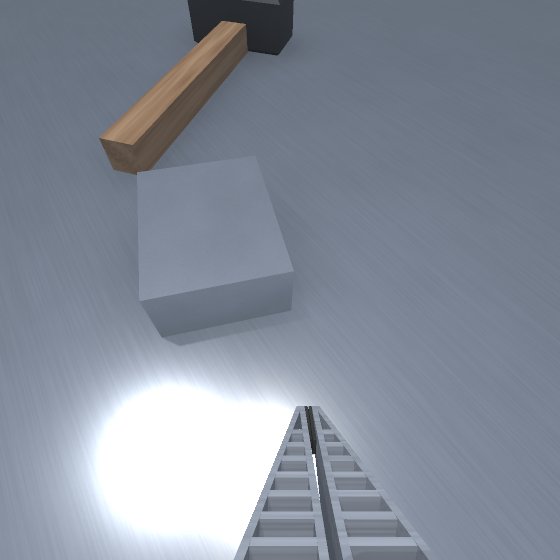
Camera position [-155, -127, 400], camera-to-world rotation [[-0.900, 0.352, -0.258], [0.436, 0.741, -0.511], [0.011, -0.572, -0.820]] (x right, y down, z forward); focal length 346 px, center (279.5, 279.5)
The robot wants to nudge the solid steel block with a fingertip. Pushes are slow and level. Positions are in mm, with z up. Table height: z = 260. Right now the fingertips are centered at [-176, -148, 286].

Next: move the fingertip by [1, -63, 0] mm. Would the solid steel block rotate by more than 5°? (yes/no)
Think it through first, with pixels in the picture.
The push goes from [307, 413] to [231, 268].
In the picture, it goes mostly up.
The center of mass is at [212, 239]. Projected to the push's height, it's at [208, 223].
The push's line passes through the center of mass.
Pushing up, through the center of mass, slides it with almost no turn.
Answer: no

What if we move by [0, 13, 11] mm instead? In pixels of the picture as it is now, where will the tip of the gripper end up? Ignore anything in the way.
[334, 449]

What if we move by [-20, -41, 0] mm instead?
[302, 292]
